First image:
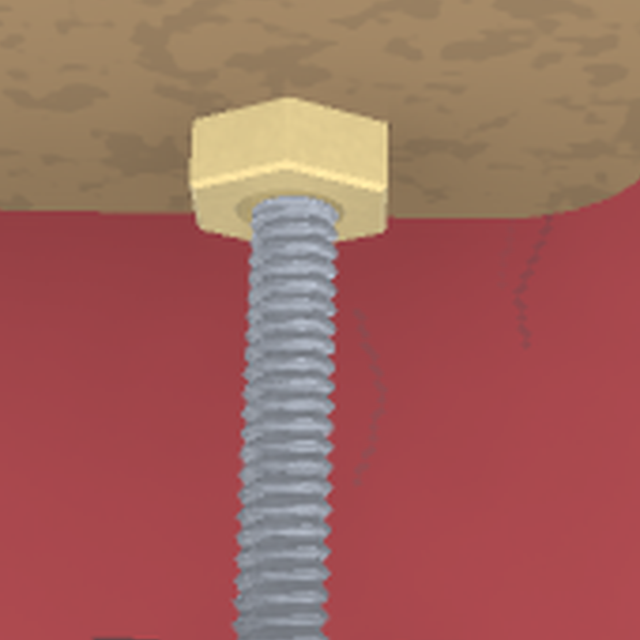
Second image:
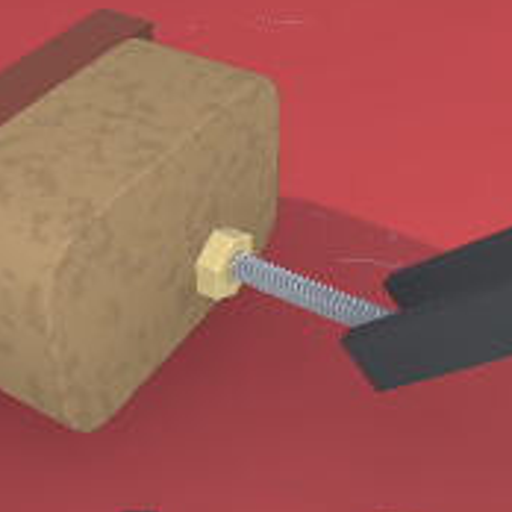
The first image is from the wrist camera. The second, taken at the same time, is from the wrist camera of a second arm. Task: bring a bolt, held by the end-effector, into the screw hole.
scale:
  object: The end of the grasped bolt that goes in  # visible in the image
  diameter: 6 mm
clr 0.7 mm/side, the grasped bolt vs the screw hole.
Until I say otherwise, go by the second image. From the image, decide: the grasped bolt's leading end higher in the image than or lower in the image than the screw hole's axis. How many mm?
Higher, 0.6 mm
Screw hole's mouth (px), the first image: (289, 211)
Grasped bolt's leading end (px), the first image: (294, 211)
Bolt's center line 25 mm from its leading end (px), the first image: (281, 590)
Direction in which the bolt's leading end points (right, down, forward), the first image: [0.03, -0.88, 0.47]
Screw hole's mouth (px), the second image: (235, 267)
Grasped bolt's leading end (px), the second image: (236, 265)
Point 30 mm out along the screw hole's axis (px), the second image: (369, 321)
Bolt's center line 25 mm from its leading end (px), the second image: (348, 309)
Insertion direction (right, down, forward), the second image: [-0.87, -0.31, 0.39]
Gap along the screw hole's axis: 0.2 mm
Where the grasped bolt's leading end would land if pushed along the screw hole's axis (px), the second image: (236, 264)
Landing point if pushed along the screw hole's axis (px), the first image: (294, 209)
